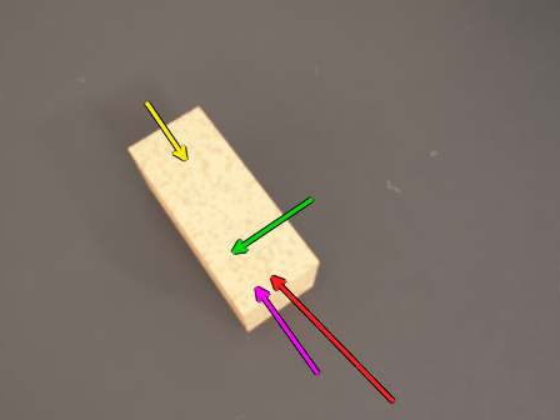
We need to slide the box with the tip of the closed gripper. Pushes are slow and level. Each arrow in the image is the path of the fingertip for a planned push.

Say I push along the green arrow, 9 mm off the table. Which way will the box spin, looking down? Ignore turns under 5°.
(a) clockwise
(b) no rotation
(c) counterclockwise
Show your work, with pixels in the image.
The push goes from (311, 199) to (234, 251).
In the image, it goes mostly left.
The center of mass is at (223, 219). Projected to the push's height, it's at (225, 225).
The push's line passes below the center of mass.
Pushing left, below the center of mass, turns it clockwise.
Answer: a
